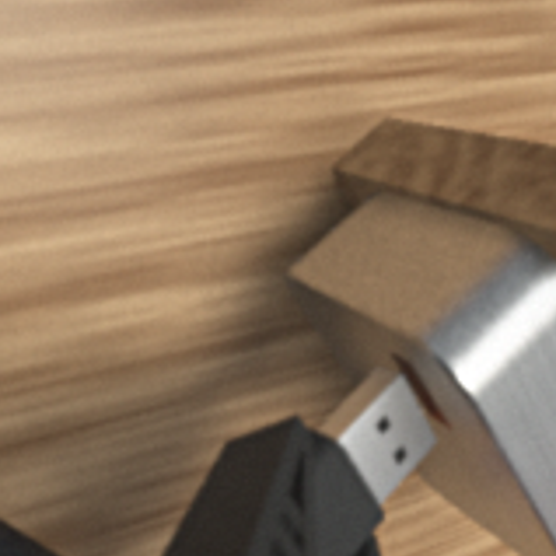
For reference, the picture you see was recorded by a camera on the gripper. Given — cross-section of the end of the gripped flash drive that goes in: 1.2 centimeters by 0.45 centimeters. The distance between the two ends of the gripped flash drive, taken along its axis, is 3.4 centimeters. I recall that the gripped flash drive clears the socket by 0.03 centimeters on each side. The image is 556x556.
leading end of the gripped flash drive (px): x=408, y=404
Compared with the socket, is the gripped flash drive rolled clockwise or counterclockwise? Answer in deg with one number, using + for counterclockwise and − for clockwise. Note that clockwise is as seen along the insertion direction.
0
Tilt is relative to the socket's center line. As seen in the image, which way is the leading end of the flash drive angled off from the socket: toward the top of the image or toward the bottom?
top
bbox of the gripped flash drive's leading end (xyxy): [377, 365, 438, 441]
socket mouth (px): x=421, y=391
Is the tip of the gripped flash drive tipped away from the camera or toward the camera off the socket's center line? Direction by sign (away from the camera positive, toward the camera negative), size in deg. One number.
11
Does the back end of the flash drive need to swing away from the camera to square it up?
Yes
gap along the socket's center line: 2.3 mm
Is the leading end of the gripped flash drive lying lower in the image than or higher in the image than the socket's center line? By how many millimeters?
lower, 0.1 mm
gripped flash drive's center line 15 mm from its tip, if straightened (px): x=320, y=486
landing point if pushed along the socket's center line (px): x=422, y=391
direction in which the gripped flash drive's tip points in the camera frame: [0.66, -0.69, 0.29]
